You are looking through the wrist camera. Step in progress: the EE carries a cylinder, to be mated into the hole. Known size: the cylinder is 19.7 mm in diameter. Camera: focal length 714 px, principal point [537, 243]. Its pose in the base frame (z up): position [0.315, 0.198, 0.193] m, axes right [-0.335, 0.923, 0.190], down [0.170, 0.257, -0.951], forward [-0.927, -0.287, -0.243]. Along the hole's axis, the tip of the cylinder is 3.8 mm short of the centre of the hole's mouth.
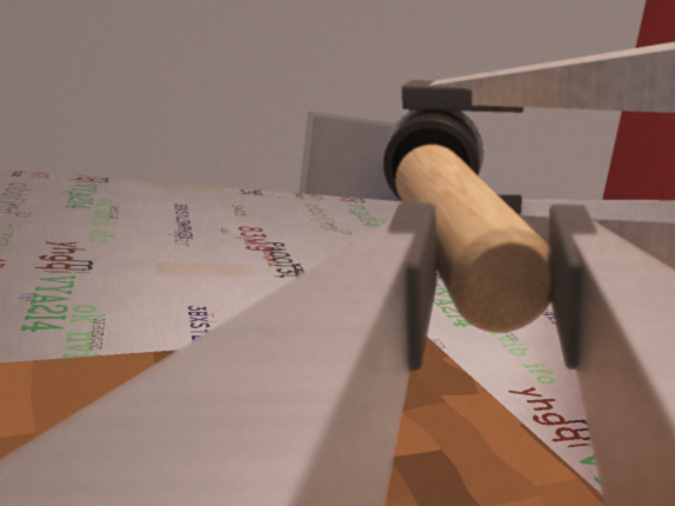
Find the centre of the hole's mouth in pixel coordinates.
[431, 166]
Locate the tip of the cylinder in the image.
[430, 178]
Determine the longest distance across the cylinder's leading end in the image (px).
55 px
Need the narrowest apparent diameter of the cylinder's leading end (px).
54 px
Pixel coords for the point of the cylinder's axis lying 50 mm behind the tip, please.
[466, 227]
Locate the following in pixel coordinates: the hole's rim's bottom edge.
[433, 204]
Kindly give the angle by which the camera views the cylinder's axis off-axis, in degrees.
15°
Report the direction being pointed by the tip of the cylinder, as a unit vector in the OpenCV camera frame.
[-0.29, -0.30, 0.91]
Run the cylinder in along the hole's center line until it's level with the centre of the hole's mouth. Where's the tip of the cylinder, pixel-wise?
[431, 175]
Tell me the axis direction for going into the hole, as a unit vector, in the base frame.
[-0.91, -0.42, 0.05]
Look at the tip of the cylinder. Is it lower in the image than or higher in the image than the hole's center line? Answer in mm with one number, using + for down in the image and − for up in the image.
2.6
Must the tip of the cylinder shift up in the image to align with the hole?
yes
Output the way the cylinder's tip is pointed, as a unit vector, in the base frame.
[-0.79, -0.61, 0.01]
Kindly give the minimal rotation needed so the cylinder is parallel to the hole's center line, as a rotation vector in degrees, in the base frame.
[-2, 2, -13]
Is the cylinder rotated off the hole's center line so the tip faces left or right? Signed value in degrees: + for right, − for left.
-13
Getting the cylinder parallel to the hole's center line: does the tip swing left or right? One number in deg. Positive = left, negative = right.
-13
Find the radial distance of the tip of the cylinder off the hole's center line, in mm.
2.6 mm
